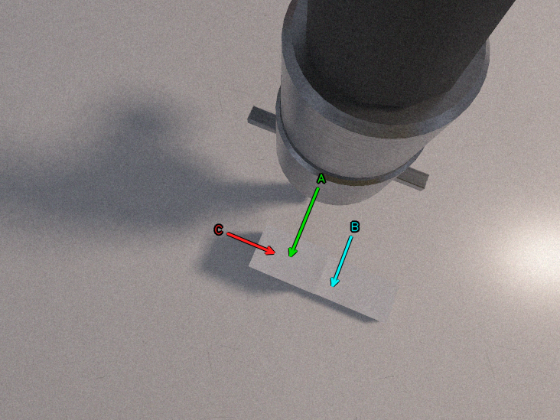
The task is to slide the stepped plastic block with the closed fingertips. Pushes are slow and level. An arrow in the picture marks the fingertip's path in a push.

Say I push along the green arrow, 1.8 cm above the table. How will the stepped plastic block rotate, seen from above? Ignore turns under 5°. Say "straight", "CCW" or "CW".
CCW
